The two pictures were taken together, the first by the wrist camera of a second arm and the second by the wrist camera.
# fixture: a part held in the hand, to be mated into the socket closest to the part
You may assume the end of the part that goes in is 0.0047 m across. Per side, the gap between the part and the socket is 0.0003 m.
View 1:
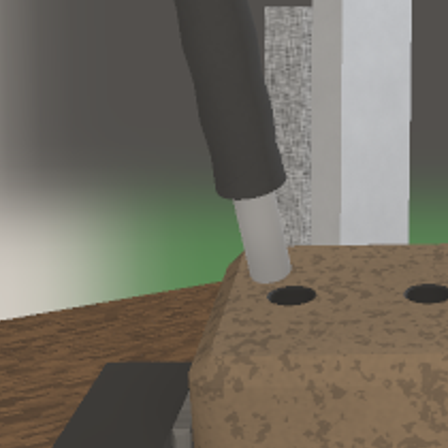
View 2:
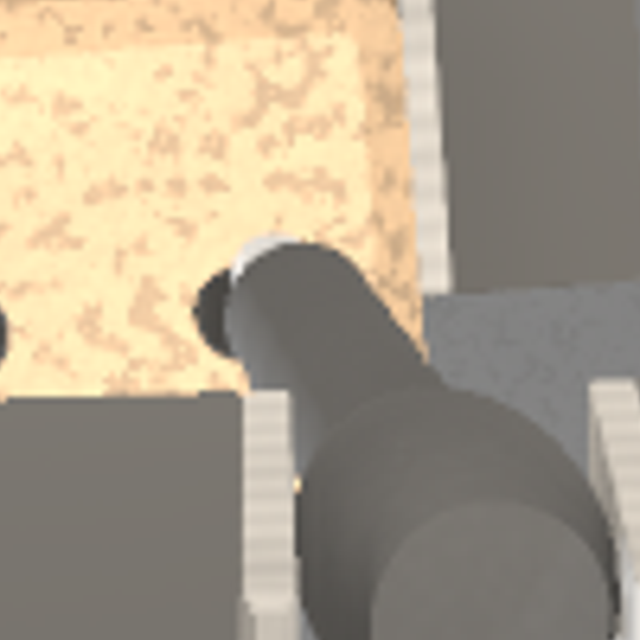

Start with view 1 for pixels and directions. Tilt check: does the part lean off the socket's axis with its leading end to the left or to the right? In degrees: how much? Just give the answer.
Right, 8°
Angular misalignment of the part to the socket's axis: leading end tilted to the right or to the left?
Right
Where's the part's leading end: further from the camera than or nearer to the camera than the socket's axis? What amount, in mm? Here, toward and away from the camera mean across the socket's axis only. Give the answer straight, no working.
Nearer, 3.5 mm
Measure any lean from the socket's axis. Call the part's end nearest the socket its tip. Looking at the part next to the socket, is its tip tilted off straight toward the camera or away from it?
Its tip is tilted off away from the camera.
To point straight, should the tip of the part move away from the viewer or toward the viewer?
toward
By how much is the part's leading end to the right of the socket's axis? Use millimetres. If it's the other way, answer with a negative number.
-2.2
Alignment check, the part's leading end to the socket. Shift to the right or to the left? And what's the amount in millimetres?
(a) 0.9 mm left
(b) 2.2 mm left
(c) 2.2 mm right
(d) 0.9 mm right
c
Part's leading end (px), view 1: (271, 273)
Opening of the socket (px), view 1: (291, 295)
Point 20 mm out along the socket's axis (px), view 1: (283, 133)
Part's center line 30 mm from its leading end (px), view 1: (216, 26)
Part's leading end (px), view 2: (273, 273)
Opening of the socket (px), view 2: (245, 313)
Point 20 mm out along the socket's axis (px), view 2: (245, 448)
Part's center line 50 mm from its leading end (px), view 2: (417, 503)
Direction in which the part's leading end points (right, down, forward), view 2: [-0.14, -0.08, 0.99]
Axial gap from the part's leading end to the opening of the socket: 4.5 mm
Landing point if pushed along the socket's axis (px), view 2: (272, 247)
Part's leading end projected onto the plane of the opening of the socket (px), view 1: (273, 308)
